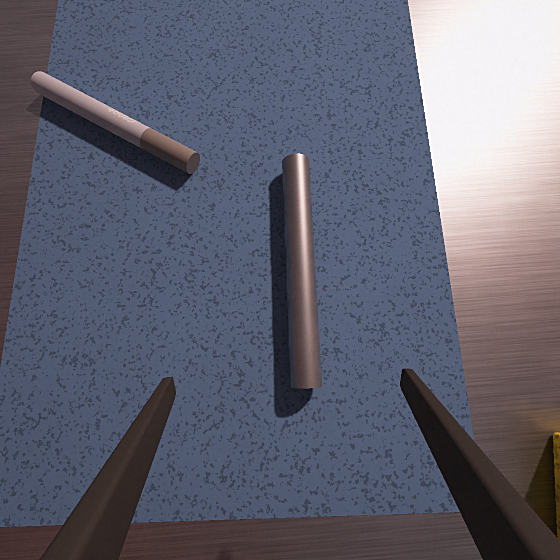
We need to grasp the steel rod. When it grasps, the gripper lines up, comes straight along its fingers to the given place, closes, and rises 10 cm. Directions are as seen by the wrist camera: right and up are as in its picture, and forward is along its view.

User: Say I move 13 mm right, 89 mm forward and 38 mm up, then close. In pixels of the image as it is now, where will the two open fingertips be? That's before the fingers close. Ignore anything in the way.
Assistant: (242, 277) and (367, 273)

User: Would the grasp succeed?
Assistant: No.
